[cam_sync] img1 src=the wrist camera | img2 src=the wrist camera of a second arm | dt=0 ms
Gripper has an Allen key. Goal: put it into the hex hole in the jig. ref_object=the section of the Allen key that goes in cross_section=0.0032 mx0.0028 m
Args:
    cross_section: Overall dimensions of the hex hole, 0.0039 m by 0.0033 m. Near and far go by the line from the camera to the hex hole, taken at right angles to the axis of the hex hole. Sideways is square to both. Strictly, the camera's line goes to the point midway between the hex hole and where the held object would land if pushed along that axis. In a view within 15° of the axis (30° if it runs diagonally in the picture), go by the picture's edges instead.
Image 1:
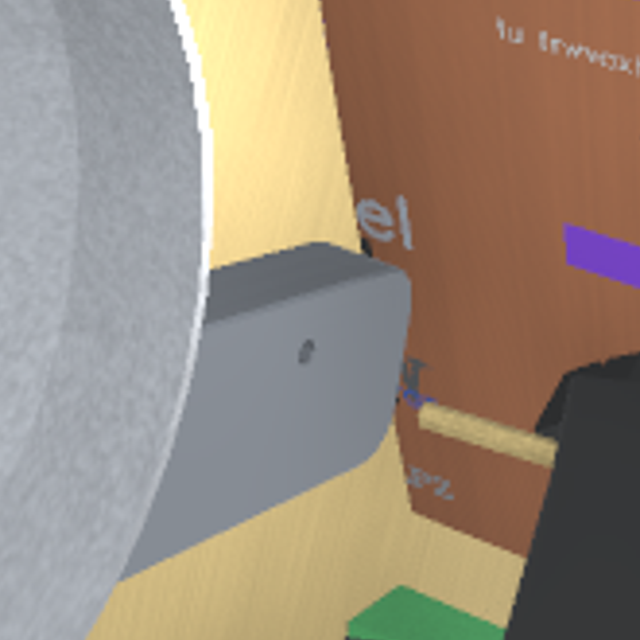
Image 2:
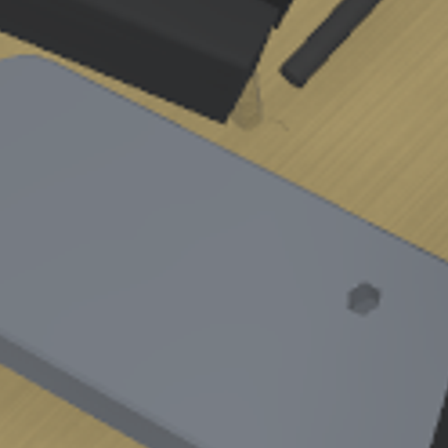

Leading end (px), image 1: (422, 413)
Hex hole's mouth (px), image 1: (307, 352)
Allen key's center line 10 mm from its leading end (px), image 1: (500, 437)
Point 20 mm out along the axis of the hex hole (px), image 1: (435, 402)
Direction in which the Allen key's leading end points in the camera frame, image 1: [-0.96, -0.25, 0.15]
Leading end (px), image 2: (247, 117)
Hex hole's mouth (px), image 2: (363, 298)
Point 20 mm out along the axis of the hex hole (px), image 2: (331, 210)
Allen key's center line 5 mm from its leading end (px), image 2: (244, 95)
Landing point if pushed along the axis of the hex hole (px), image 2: (292, 231)
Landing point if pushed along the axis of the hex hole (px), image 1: (258, 348)
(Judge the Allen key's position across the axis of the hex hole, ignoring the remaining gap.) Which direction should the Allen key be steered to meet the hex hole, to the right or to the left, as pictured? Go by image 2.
It should be steered to the right.
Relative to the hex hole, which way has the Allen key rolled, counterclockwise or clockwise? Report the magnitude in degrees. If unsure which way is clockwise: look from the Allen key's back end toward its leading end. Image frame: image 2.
Hard to tell from this view: probably between 26° clockwise and 7° counterclockwise. I'd look again from closer, or from another side.
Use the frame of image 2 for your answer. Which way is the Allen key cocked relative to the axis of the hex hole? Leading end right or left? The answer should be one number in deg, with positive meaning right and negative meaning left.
-6
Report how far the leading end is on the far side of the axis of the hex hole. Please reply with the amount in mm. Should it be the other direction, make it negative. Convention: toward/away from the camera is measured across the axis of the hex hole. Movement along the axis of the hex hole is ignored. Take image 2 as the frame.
+11.0
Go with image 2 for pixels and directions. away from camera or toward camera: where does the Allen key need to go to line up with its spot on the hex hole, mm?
toward camera, 11.0 mm
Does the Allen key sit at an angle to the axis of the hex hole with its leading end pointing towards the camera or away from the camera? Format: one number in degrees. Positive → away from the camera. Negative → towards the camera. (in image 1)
-9
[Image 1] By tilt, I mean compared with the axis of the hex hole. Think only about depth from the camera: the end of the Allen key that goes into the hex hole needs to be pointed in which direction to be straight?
Away from the camera
